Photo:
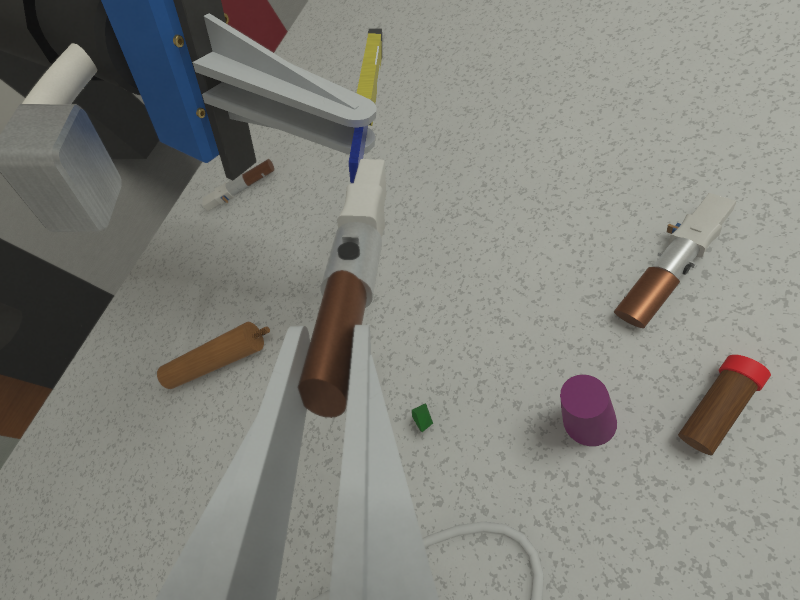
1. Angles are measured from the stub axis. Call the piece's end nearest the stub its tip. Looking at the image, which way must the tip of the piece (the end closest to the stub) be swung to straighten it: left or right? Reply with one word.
left
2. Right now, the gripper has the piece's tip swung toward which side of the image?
Right
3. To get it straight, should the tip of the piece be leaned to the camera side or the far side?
Lean it 2° to the camera side.
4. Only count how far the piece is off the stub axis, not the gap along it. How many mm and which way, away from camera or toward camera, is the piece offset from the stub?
8.9 mm toward the camera.
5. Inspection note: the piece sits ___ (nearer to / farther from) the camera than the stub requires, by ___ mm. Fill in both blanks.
Nearer to, 8.9 mm
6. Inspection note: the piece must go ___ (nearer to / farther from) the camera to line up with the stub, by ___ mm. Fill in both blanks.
Farther from, 8.9 mm
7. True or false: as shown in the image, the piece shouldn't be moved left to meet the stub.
False
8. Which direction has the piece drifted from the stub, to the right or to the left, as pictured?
It has drifted to the right.
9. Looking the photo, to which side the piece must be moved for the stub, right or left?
Left
